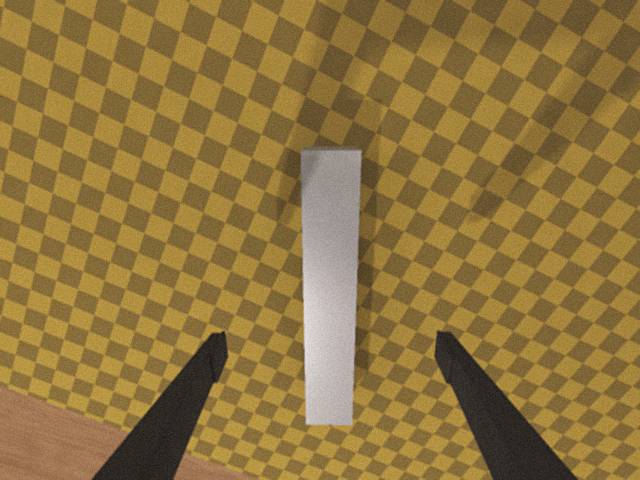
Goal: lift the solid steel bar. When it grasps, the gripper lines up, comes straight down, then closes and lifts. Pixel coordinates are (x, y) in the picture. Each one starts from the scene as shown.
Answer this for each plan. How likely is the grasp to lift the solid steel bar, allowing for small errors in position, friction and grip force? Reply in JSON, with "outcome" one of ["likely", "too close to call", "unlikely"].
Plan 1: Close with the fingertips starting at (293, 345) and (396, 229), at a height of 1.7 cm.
{"outcome": "unlikely"}
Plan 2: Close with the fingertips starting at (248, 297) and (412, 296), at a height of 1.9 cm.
{"outcome": "too close to call"}
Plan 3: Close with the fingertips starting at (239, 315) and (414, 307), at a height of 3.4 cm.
{"outcome": "unlikely"}
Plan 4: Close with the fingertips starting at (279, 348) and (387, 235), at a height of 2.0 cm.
{"outcome": "unlikely"}
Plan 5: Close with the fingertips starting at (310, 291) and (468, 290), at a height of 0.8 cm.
{"outcome": "unlikely"}
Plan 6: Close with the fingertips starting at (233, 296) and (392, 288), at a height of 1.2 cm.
{"outcome": "likely"}
